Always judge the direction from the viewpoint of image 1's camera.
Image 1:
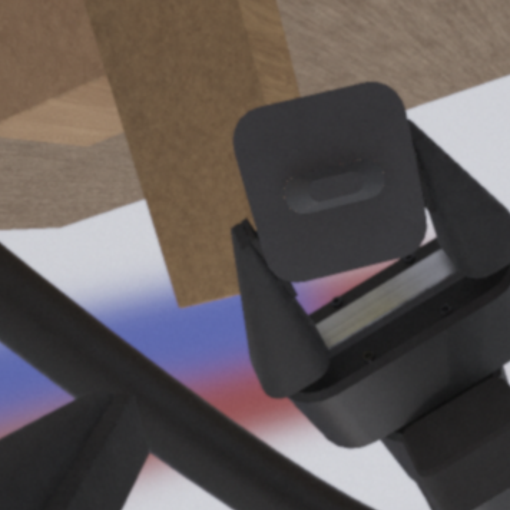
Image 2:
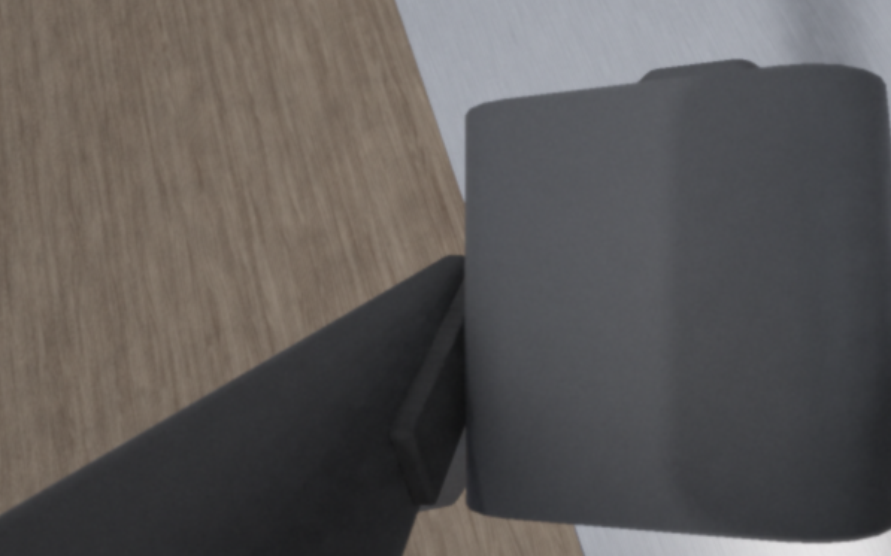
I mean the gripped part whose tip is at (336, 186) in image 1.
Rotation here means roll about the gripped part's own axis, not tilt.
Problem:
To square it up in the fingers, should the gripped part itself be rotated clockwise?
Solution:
no
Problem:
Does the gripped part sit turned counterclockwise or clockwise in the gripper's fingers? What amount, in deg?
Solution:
clockwise, 17°
